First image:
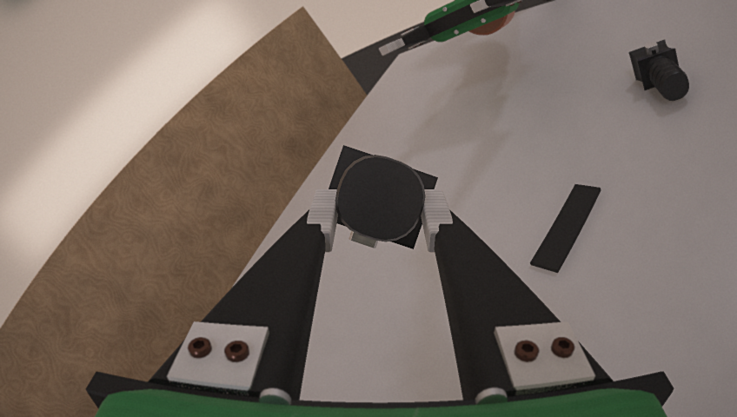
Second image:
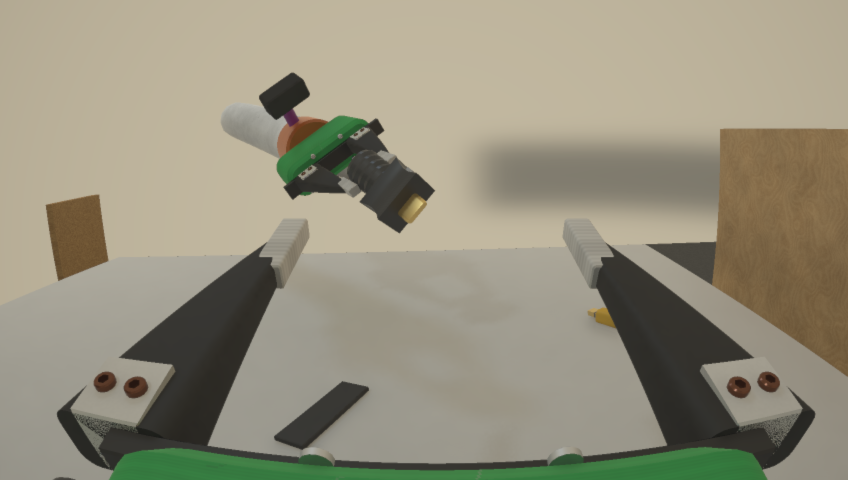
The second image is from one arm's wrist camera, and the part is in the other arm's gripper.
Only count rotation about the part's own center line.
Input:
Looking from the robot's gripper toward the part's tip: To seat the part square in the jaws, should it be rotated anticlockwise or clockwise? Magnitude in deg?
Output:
19° anticlockwise

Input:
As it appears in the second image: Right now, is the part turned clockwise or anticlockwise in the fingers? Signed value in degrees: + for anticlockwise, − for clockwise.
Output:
19

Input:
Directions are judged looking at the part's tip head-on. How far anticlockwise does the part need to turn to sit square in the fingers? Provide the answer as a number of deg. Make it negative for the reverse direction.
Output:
-19

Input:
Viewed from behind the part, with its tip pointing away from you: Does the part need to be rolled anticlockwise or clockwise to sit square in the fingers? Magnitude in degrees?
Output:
19° anticlockwise
